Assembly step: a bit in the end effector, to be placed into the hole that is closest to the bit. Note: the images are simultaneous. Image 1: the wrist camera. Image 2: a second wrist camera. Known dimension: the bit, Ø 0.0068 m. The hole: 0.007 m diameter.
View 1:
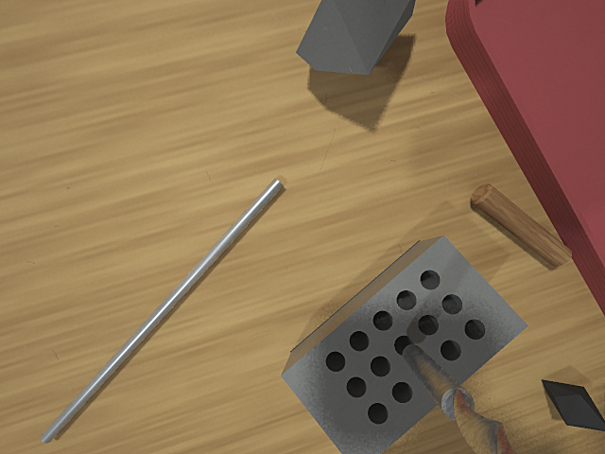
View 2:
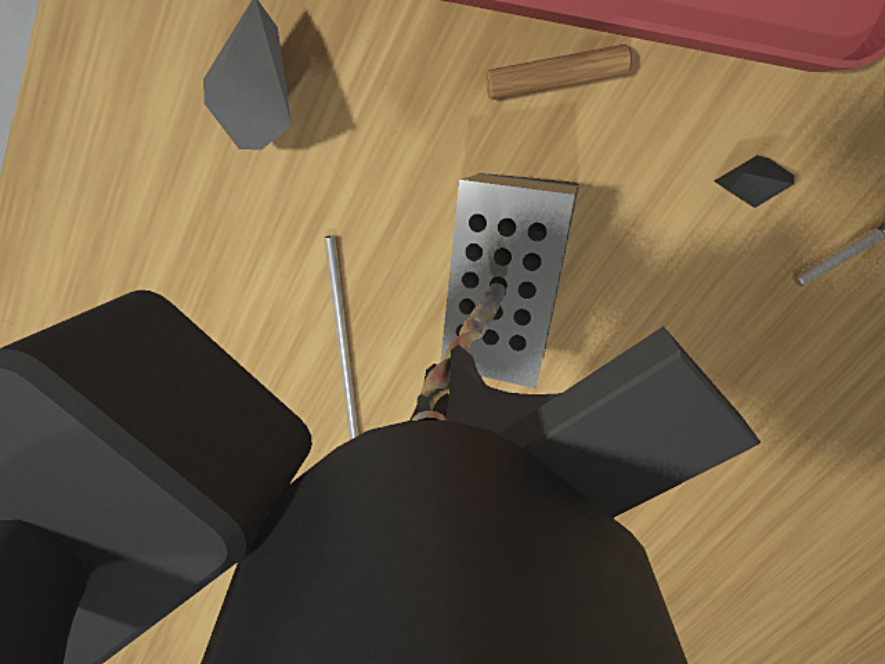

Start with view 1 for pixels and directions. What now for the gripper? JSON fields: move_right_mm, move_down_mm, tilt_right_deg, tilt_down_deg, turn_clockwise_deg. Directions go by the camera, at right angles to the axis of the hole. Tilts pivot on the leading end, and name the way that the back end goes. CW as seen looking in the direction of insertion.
{"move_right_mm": -0.7, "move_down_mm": -0.8, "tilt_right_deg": 0, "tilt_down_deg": 0, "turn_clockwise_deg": 0}
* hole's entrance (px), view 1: (404, 345)
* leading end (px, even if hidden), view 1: (412, 354)
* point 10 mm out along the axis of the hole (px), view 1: (411, 353)
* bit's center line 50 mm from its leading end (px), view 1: (484, 433)
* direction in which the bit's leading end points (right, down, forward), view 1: [0.08, 0.11, 0.99]
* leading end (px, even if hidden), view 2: (497, 291)
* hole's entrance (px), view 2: (498, 285)
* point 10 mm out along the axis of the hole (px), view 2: (493, 292)
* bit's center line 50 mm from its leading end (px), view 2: (465, 342)
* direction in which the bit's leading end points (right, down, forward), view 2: [0.28, -0.36, 0.89]
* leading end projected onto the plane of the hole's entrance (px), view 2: (501, 285)
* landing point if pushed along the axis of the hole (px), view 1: (406, 348)
